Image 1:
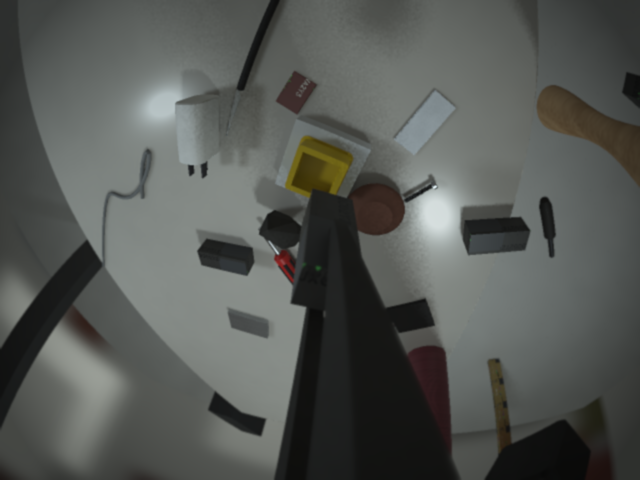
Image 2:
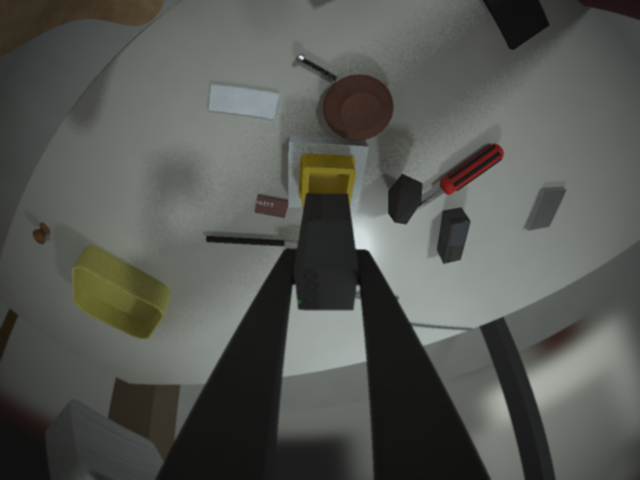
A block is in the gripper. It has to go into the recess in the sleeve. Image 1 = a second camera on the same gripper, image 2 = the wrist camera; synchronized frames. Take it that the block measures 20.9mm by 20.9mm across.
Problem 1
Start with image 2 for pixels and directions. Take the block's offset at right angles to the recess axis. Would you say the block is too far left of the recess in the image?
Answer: Yes
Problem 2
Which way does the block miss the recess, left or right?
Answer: left
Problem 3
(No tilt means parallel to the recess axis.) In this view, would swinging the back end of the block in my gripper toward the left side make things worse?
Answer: Yes
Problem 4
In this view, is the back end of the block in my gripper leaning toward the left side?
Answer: Yes
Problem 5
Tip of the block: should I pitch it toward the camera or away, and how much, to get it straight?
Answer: Toward, 9°
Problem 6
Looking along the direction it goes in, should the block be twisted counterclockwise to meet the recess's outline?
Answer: No.
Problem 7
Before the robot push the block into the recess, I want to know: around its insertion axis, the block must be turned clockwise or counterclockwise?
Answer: Clockwise
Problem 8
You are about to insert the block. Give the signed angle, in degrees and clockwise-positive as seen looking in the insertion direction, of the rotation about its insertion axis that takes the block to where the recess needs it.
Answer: +4°
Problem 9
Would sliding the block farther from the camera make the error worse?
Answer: No
